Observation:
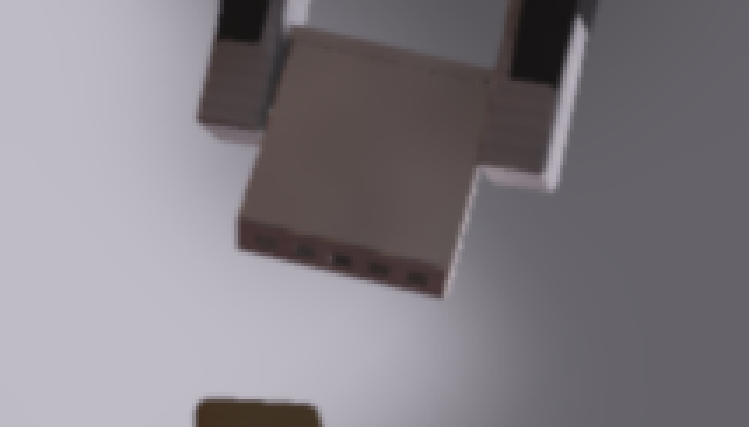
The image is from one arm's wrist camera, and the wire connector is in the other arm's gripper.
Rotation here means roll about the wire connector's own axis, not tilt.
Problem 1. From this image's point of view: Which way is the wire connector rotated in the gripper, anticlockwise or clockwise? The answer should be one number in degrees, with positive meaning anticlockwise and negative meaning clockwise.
-12
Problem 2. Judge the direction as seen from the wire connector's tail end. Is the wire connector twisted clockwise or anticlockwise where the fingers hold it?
Anticlockwise
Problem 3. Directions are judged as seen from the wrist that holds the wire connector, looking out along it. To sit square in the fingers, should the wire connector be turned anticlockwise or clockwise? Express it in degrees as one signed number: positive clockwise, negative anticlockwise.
12
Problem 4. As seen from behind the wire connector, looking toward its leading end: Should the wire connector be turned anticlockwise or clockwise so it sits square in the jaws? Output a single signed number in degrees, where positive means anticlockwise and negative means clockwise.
-12
